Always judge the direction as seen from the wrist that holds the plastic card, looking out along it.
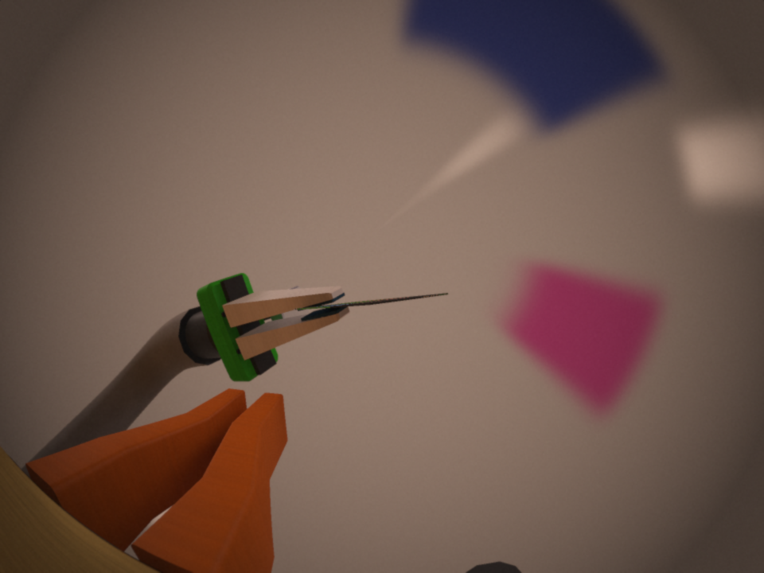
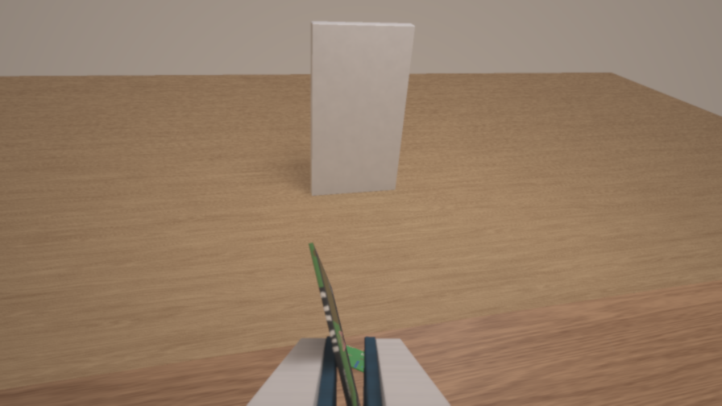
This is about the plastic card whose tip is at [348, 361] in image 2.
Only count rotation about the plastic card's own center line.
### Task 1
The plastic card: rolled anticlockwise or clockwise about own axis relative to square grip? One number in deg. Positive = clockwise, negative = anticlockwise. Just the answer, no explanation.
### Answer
-16

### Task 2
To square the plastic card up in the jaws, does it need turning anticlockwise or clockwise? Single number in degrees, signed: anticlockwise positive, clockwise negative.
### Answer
-16
